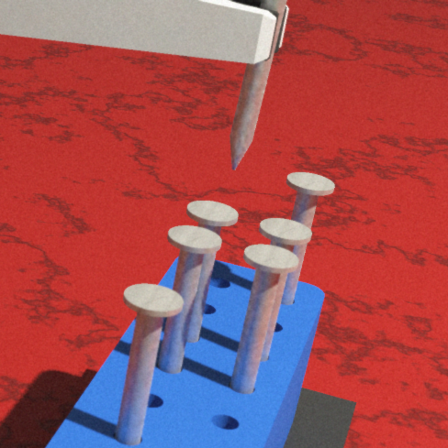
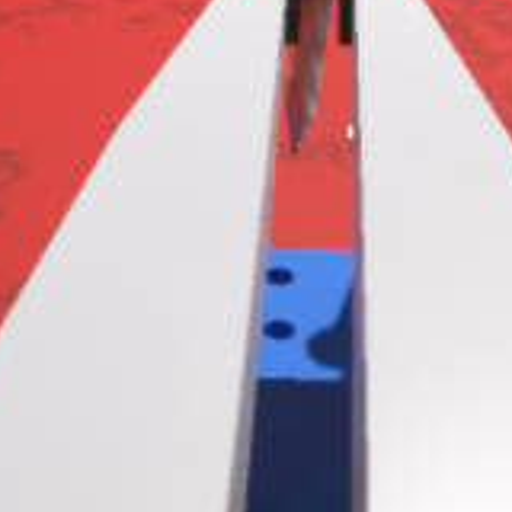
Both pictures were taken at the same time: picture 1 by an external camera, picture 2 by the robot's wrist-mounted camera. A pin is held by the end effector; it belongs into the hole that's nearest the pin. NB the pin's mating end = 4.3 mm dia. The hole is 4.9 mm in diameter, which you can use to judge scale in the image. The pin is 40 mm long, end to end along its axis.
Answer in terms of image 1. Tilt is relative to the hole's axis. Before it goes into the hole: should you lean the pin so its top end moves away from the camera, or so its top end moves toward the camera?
away

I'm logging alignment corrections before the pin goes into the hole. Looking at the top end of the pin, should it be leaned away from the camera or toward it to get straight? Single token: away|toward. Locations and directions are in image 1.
away

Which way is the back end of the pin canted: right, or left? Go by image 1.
It's canted right.

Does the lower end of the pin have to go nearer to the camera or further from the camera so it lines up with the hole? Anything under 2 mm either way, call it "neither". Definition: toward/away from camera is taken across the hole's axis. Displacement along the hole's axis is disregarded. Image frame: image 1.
neither

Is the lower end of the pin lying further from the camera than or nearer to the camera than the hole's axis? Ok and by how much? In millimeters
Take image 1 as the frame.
0.6 mm nearer
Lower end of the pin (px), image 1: (233, 169)
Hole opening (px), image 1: (203, 308)
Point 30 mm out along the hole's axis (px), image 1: (232, 168)
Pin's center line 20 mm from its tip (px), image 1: (257, 70)
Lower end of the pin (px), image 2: (294, 153)
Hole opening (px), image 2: (279, 330)
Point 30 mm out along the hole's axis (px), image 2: (289, 155)
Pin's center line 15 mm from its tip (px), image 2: (308, 53)
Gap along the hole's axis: 30.1 mm
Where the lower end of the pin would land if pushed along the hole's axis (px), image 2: (283, 328)
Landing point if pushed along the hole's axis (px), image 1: (204, 310)

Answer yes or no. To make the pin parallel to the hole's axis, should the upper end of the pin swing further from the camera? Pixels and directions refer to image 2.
No

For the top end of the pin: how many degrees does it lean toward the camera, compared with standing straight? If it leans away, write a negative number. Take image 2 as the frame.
-3°
